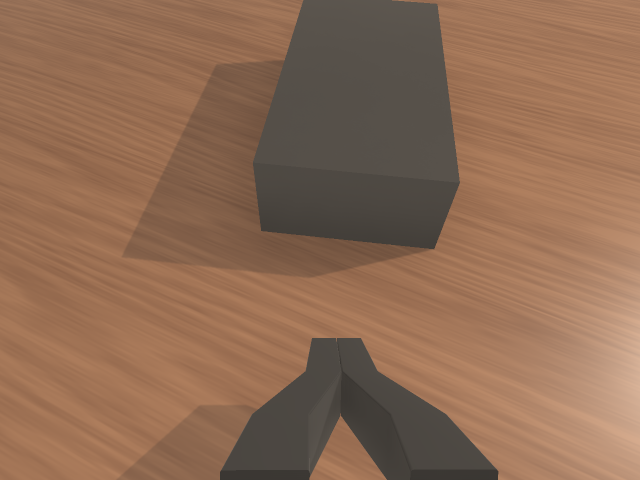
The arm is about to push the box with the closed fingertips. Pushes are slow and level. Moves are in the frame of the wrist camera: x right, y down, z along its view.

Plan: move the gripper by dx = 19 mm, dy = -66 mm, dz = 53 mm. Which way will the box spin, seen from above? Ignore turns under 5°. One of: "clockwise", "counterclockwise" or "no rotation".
no rotation

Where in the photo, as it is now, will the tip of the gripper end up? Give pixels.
(372, 184)

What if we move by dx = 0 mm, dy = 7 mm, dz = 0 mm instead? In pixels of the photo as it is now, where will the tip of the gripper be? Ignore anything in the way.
(336, 377)

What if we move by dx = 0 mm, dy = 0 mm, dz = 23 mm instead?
(334, 342)
